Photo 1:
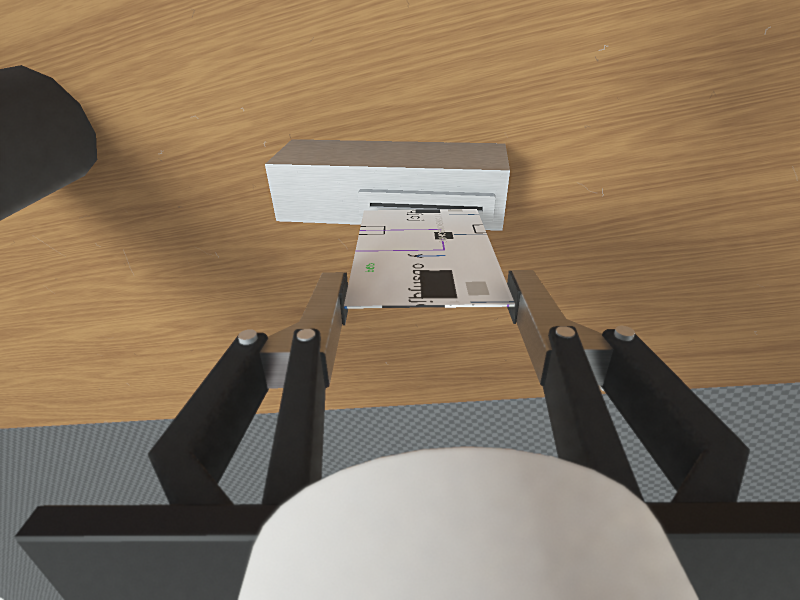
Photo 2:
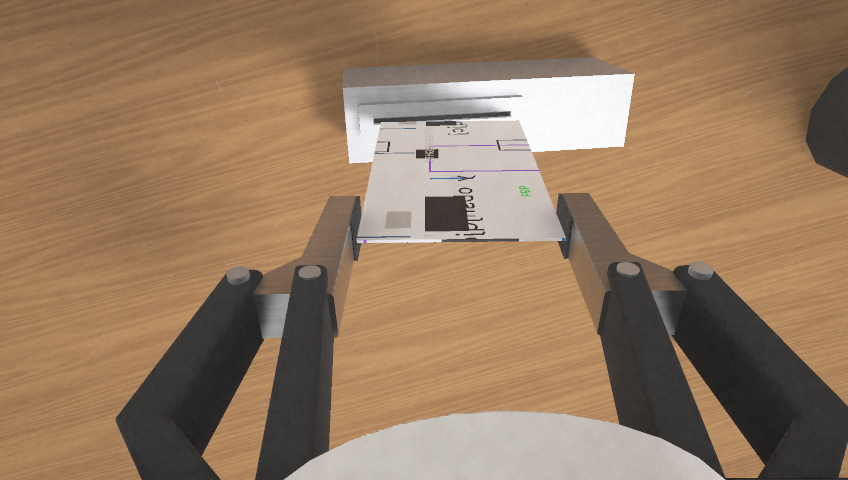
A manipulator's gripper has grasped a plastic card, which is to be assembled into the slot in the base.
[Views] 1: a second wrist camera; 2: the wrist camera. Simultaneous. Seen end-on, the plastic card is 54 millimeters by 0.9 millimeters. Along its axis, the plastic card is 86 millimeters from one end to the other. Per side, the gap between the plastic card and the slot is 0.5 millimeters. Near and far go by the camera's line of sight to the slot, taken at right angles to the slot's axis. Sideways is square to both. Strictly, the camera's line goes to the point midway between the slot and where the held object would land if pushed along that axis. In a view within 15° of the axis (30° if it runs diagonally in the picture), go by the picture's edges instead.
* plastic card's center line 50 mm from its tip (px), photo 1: (424, 256)
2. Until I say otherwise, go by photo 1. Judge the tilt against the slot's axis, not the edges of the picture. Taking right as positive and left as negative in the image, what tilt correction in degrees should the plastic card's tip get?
7°
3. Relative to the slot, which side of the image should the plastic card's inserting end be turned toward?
Right
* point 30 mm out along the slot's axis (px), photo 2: (456, 140)
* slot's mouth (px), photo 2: (443, 117)
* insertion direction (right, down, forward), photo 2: [-0.12, -0.45, 0.89]
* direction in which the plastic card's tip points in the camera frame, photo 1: [0.01, -0.52, 0.85]
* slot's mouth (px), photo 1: (425, 206)
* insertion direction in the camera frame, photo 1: [0.14, -0.59, 0.80]
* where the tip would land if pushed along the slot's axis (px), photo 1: (421, 206)
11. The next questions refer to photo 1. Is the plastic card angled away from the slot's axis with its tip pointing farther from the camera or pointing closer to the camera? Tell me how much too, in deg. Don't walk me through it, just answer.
farther, 6 degrees
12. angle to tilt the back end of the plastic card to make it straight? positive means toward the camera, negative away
-6°
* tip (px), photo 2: (449, 122)
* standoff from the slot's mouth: 5.0 mm
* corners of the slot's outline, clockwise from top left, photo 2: (375, 119), (509, 112), (509, 116), (375, 123)
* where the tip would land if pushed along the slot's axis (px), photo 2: (447, 118)
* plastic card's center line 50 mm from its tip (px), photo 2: (455, 178)
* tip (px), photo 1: (420, 210)
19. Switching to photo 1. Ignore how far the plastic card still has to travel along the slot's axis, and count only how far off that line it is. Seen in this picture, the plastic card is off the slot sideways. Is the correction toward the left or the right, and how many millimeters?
Toward the right, 1.9 mm
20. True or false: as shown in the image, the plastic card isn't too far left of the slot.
False
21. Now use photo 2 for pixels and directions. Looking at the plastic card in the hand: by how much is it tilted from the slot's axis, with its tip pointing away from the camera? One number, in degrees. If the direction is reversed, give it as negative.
0
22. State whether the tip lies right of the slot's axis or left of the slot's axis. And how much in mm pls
right, 1.4 mm
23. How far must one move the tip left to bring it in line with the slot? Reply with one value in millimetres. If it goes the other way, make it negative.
1.4
